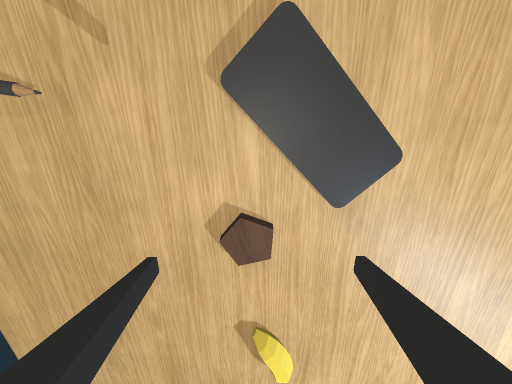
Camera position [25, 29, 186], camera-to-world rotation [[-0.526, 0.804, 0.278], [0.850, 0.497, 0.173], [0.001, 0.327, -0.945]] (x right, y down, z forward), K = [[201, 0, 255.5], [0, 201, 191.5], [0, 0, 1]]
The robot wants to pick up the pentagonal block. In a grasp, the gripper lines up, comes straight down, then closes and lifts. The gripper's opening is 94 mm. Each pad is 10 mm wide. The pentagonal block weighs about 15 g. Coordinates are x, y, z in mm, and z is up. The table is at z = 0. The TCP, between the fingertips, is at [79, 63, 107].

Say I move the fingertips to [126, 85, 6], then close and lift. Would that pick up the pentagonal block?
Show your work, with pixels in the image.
Open fingertips: [205, 240] and [296, 240]
Their height above the table: 6 mm
Way in: clear.
The fingers overlap it by 6 mm from their tips.
Width at the pads: 53 mm
Once gripped, the pads press on it head-on.
Weight: about 15 g
Center of mass: [248, 240], 2 mm horizontally from the middle of where it's gripped
The pads can hold that.
Answer: Yes.
